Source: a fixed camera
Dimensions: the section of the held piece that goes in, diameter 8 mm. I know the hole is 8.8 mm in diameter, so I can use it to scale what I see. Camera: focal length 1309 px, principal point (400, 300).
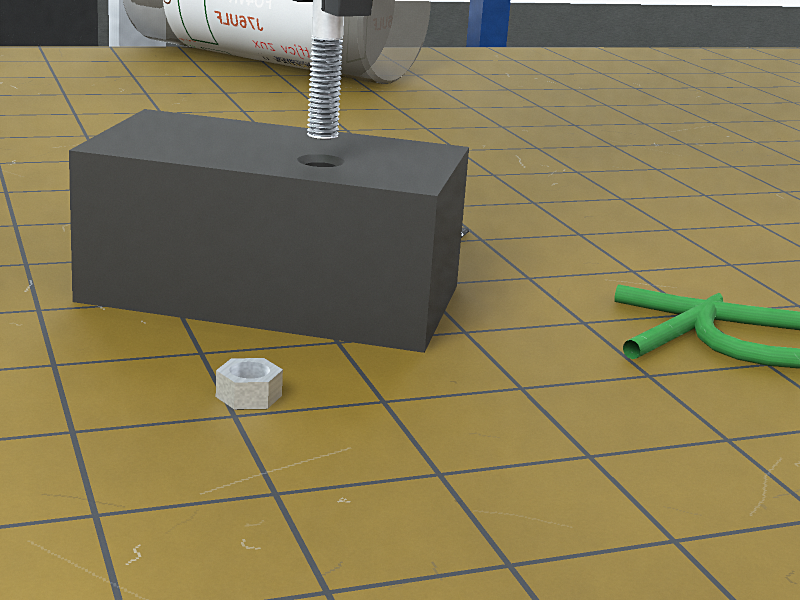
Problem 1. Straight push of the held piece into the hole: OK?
Yes. It's lined up and straight, so push it straight in.
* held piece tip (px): (322, 135)
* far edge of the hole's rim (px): (321, 156)
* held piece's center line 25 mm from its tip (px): (327, 36)
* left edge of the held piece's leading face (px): (307, 135)
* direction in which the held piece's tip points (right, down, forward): [-0.07, 0.93, 0.36]
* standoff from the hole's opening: 6.5 mm
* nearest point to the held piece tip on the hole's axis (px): (322, 135)
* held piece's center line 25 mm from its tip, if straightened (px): (327, 36)
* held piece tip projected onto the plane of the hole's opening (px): (321, 160)
